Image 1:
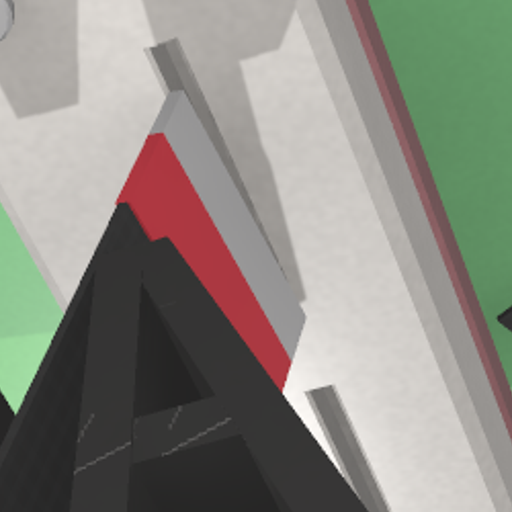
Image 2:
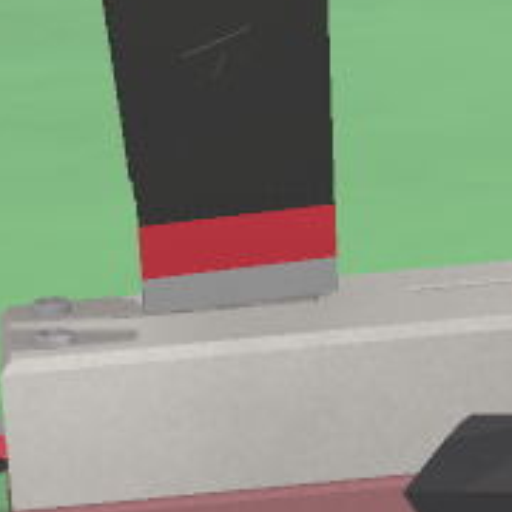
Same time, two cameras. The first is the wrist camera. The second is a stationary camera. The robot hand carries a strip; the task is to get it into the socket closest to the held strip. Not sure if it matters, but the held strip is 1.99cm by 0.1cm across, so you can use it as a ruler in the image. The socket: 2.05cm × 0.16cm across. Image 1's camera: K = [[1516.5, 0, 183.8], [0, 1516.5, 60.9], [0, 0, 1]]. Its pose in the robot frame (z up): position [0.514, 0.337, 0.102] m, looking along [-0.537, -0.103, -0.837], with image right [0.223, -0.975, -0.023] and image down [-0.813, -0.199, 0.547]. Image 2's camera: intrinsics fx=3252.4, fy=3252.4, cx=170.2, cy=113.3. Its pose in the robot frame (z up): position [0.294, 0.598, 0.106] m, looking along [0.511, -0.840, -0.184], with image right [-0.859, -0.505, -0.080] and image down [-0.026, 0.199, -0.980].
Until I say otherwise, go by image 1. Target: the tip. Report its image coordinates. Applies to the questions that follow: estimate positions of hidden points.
(240, 209)
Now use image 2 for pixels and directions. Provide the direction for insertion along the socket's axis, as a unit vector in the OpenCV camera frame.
[0.08, 0.98, 0.18]
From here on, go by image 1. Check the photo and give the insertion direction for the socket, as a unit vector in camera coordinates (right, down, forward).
[0.02, -0.55, 0.84]
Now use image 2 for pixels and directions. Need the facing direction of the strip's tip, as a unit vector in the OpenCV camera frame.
[0.05, 0.88, 0.47]
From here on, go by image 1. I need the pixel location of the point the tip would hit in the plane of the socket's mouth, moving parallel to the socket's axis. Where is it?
(240, 205)
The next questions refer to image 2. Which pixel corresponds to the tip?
(240, 299)
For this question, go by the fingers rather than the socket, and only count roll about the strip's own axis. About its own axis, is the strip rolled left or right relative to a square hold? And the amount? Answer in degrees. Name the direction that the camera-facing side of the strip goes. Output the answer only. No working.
right, 3.8 degrees
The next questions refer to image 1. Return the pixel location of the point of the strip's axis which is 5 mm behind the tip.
(219, 265)
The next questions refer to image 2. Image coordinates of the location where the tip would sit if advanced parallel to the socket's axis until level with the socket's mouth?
(241, 304)
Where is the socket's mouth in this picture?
(214, 307)
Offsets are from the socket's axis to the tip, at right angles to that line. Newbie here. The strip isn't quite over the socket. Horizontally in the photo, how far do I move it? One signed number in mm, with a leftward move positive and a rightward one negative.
+3 mm
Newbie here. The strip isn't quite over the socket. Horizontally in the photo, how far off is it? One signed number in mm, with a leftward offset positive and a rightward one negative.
-3 mm
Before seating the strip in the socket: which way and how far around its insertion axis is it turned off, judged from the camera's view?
counterclockwise 3.8°
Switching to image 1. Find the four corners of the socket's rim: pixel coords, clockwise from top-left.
(149, 50), (174, 42), (285, 286), (262, 293)
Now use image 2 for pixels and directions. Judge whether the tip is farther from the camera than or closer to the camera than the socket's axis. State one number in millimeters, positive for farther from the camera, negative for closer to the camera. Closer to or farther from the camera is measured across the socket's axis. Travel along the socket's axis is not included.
1
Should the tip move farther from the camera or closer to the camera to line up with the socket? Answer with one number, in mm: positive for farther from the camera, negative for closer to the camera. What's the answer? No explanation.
-1
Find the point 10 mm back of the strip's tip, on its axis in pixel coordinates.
(236, 214)
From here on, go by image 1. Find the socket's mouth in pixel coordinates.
(220, 174)
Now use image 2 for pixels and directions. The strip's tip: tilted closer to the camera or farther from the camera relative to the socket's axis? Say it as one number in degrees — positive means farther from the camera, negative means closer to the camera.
17.1
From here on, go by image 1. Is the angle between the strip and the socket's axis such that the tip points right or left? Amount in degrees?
right, 16.0 degrees
